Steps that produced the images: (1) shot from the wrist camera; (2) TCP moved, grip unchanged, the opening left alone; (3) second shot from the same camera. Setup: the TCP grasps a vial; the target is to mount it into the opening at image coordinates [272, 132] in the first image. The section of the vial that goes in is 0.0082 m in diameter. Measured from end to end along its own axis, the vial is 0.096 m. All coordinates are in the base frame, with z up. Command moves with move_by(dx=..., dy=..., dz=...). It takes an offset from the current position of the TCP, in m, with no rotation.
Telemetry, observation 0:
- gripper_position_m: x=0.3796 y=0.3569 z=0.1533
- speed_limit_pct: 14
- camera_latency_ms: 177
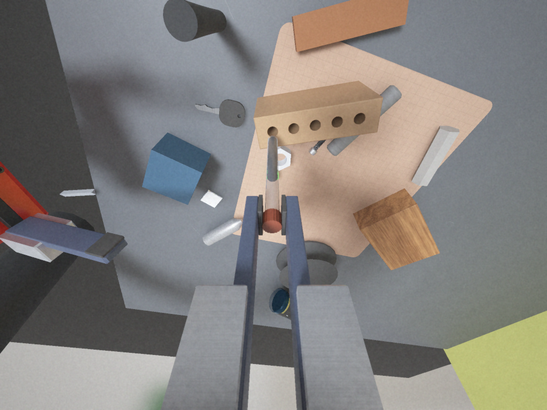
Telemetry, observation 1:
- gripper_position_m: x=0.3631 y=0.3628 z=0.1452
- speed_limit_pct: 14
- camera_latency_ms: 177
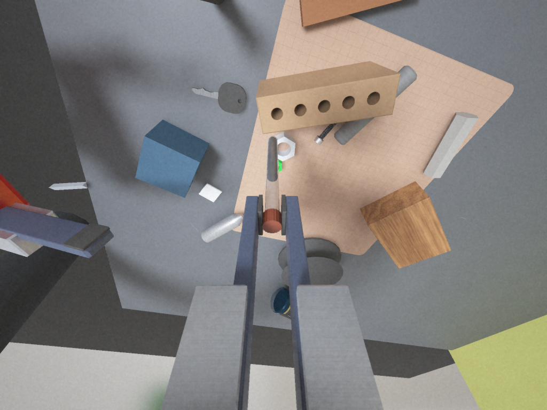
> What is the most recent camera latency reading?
177 ms

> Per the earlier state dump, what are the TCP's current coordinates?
x=0.3631 y=0.3628 z=0.1452

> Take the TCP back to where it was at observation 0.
move_by(dx=0.0165, dy=-0.0059, dz=0.0081)
